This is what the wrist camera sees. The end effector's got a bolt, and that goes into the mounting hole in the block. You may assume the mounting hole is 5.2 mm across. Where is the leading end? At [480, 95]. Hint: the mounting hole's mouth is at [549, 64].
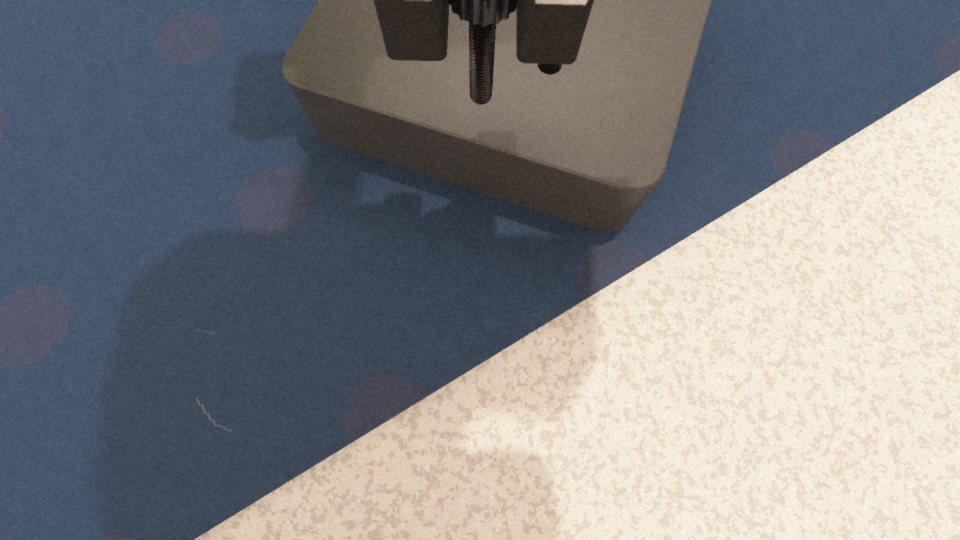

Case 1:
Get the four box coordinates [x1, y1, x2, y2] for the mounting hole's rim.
[537, 54, 561, 74]
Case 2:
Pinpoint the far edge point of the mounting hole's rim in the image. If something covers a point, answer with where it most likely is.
[550, 54]
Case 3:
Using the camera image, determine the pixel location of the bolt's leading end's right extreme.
[491, 96]
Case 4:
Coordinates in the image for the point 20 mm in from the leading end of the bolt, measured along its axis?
[482, 4]
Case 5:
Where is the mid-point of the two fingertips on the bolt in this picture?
[482, 13]
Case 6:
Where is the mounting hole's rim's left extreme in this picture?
[537, 63]
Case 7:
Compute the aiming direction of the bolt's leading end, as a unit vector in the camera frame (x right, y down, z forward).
[-0.01, 0.26, 0.96]
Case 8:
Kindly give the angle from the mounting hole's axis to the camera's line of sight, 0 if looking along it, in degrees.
43°
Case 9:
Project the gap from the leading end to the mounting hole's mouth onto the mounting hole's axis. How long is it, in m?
0.0126 m
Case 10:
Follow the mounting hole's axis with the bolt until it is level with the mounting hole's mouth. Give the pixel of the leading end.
[480, 137]
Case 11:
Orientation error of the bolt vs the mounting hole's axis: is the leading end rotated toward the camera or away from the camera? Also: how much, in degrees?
away, 4°
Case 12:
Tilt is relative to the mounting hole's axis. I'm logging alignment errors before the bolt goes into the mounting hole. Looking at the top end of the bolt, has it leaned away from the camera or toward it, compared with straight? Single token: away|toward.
toward
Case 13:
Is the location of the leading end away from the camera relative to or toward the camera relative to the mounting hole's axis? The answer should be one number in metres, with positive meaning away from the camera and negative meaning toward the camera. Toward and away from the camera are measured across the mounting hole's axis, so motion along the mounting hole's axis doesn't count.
-0.0199
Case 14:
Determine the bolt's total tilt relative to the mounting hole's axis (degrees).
4°
